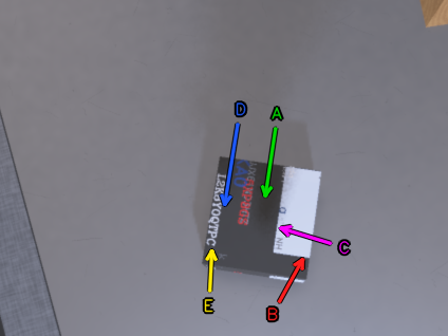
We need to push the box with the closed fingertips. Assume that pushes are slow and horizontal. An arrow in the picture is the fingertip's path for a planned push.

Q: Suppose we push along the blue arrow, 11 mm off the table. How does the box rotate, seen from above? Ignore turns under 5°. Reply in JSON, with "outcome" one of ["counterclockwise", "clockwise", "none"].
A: {"outcome": "counterclockwise"}

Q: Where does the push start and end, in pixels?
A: From [237, 124] to [224, 204]
